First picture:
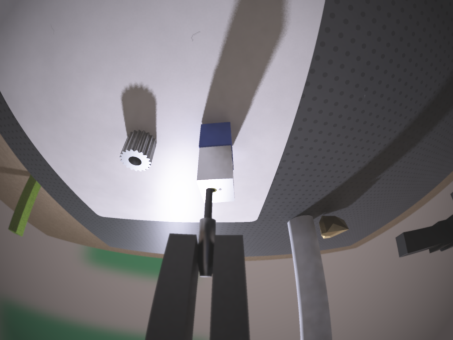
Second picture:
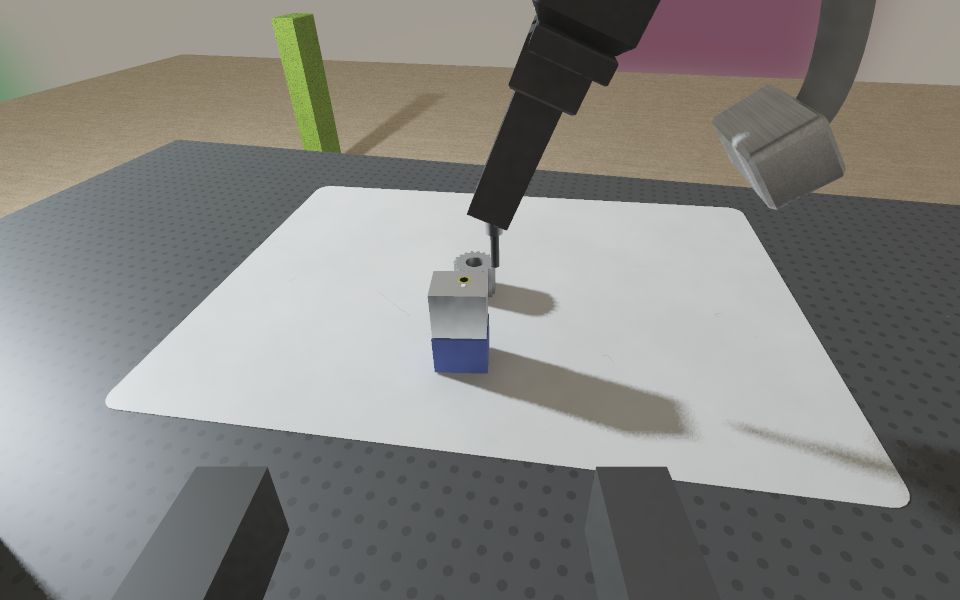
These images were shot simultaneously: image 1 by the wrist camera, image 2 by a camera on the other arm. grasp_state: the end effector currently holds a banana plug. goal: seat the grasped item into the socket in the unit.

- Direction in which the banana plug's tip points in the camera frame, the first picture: [0.00, -0.81, 0.58]
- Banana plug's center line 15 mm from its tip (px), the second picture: (494, 238)
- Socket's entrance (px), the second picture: (464, 279)
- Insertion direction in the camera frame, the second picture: [0.01, 0.79, 0.61]
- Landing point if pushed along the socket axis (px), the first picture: (209, 175)
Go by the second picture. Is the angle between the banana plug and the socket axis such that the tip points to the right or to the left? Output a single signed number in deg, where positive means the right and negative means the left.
2
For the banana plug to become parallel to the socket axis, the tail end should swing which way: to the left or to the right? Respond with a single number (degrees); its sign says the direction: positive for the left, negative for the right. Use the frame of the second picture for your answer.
-2
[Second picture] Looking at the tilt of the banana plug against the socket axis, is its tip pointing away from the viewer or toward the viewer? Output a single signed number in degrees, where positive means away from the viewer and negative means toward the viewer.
-2
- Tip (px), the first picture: (209, 188)
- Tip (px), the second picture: (495, 266)
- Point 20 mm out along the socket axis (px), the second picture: (462, 244)
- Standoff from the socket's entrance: 9 mm
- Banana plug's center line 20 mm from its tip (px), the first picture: (207, 224)
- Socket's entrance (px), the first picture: (211, 190)
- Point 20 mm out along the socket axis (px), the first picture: (211, 220)
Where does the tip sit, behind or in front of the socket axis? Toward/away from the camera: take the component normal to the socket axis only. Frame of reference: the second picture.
In front
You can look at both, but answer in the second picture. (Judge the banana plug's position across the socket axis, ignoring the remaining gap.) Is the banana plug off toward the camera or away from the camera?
toward the camera
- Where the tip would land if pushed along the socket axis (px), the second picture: (495, 281)
